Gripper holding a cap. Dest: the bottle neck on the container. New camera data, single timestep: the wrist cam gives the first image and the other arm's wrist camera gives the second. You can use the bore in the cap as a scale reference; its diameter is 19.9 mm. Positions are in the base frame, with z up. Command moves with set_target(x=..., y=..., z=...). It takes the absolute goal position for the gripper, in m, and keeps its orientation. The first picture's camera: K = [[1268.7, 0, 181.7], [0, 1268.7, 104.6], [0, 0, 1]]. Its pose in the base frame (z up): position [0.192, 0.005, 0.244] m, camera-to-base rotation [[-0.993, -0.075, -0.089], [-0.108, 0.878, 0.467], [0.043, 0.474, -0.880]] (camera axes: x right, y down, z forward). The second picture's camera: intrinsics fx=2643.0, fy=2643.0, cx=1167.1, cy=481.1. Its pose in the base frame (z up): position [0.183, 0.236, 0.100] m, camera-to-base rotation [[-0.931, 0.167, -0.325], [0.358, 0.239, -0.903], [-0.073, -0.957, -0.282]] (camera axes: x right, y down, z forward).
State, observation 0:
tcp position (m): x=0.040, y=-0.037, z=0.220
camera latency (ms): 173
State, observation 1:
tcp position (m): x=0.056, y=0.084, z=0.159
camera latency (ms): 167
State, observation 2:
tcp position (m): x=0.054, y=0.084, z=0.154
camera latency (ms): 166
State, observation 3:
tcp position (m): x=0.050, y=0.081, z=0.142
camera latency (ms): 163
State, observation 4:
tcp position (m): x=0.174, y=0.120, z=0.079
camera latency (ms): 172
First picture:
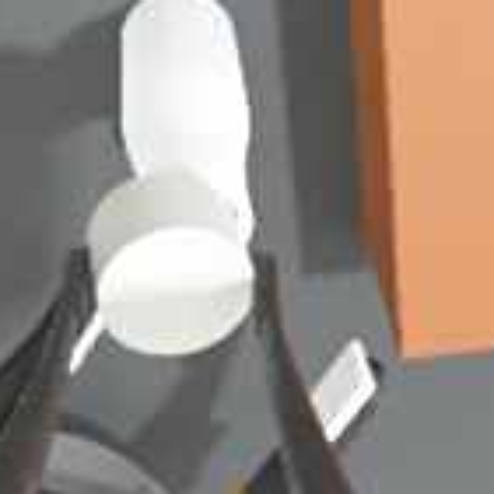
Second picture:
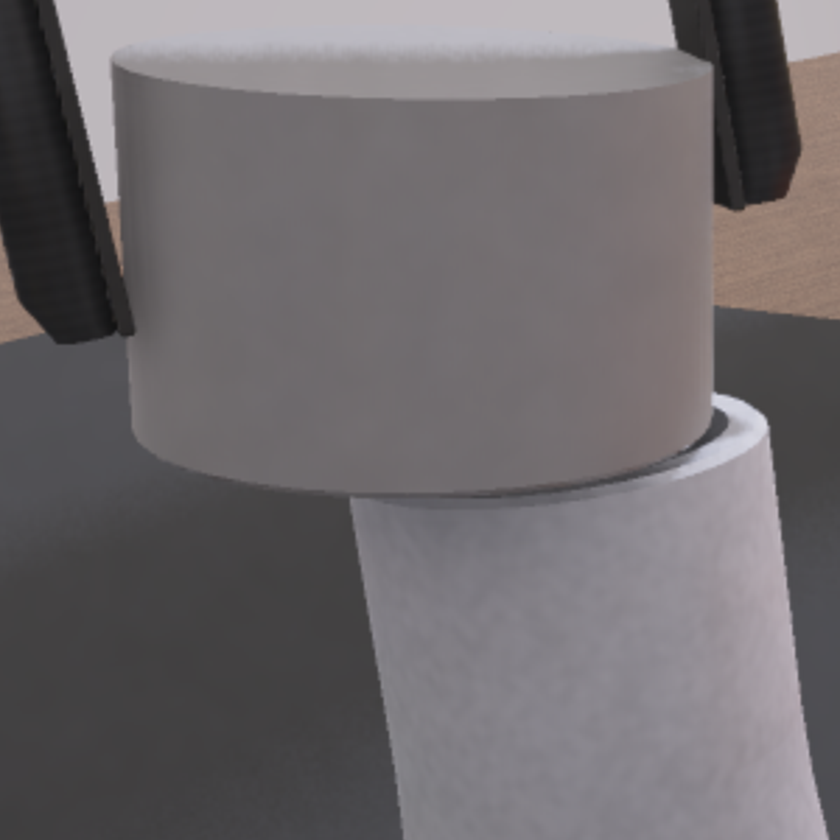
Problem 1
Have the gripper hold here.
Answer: set_target(x=0.174, y=0.120, z=0.079)
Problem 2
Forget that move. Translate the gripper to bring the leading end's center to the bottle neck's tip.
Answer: set_target(x=0.169, y=0.120, z=0.077)
